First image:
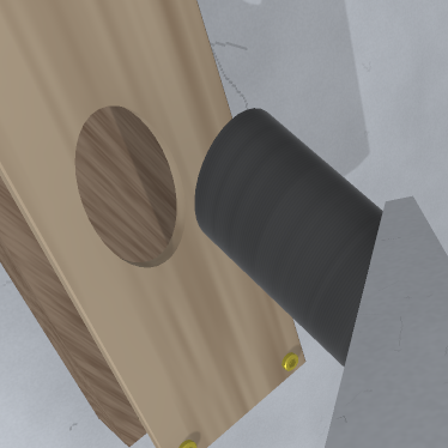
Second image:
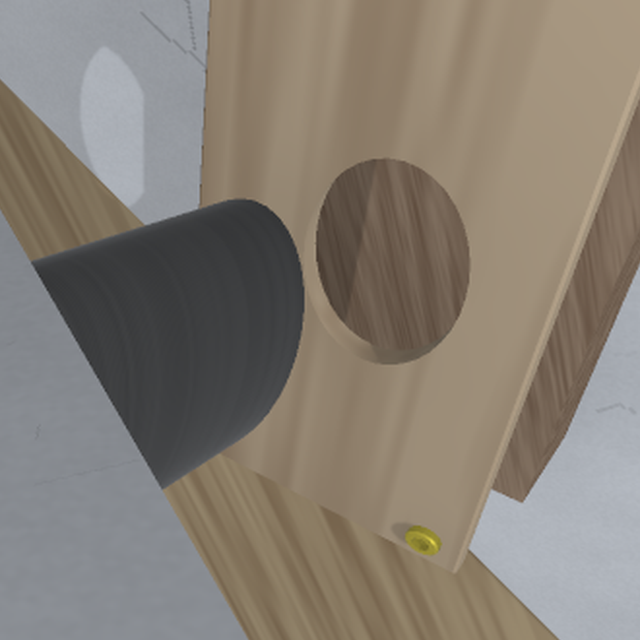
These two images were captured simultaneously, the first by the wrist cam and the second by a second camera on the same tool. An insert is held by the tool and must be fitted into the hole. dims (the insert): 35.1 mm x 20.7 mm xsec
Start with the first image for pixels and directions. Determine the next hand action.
Swing the insert's rear end 17 degrees toward the top of the picture and 22 degrees toward the viewer, pivoting on its tip. Twist it 4 degrees clockwise, as seen from its rear end. Shift the insert 10.3 mm toward the bottom of the picture and 6.4 mm toward the viewer. Then guide it straight in.
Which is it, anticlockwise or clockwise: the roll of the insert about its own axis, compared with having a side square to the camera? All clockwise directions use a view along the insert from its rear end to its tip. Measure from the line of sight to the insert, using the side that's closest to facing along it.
Clockwise
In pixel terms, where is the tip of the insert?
[237, 179]
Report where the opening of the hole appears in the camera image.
[134, 192]
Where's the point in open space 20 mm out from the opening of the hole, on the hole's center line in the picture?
[194, 221]
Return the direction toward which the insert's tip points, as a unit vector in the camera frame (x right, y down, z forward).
[-0.71, -0.66, 0.26]
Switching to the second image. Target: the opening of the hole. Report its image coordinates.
[381, 268]
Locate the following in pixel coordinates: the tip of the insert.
[220, 328]
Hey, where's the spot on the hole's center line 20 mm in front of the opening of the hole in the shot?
[303, 363]
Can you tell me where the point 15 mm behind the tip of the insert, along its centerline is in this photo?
[163, 355]
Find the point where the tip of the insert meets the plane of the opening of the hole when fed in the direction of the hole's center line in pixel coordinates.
[293, 245]
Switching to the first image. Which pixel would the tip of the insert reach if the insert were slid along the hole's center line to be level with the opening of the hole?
[179, 155]
